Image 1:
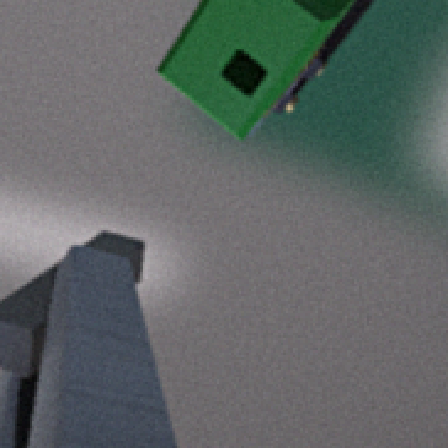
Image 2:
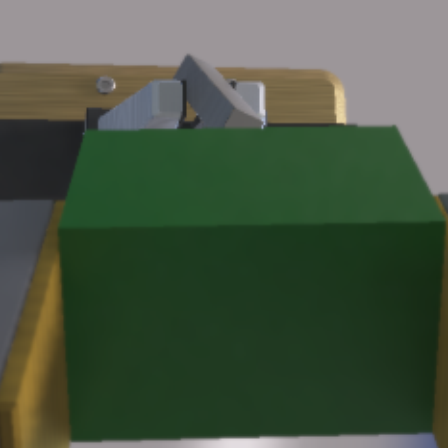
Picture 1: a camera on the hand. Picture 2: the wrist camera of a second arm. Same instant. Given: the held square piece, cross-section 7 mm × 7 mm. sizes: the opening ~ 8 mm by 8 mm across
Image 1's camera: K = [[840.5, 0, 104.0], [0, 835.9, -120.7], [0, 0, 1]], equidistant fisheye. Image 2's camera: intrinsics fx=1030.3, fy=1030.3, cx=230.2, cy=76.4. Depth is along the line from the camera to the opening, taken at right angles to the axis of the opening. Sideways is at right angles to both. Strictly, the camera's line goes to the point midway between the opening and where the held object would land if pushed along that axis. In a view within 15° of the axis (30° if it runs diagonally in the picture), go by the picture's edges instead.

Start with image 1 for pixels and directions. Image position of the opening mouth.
(243, 72)

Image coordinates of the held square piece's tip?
(121, 256)

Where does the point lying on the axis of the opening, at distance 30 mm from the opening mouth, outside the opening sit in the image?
(173, 141)

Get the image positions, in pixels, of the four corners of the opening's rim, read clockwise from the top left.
(238, 47), (269, 71), (249, 98), (219, 73)

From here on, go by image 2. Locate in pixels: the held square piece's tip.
(240, 131)

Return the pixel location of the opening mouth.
(265, 239)

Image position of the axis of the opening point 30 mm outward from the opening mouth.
(253, 150)

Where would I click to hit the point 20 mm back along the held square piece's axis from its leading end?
(208, 93)

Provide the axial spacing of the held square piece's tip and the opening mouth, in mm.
58.3

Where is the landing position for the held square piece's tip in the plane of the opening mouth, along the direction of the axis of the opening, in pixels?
(259, 292)

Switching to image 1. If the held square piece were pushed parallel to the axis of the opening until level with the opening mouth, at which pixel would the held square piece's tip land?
(274, 93)

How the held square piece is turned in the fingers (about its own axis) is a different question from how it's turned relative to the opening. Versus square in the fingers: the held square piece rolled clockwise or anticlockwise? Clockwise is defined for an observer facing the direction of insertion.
Anticlockwise

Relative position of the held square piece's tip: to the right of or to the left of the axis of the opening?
Right

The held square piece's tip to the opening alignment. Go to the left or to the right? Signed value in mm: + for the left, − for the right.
7.4

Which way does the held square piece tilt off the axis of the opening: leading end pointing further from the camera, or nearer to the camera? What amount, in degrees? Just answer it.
16° further

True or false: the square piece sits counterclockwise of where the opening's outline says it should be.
True.

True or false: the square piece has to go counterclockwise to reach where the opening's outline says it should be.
False.
